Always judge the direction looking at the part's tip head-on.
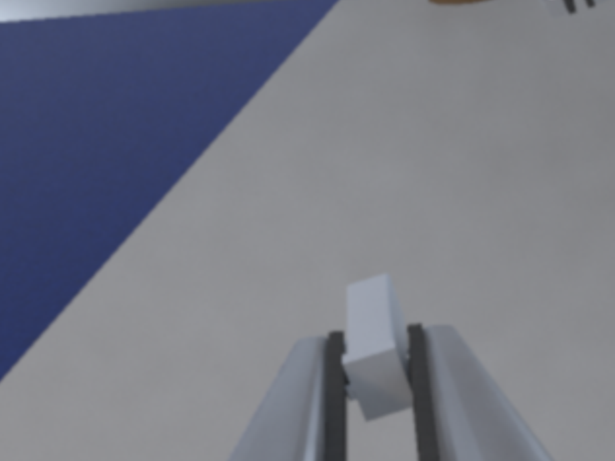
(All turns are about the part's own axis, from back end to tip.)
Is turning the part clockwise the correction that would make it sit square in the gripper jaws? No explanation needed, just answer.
No
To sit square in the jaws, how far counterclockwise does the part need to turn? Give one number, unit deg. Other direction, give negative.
15
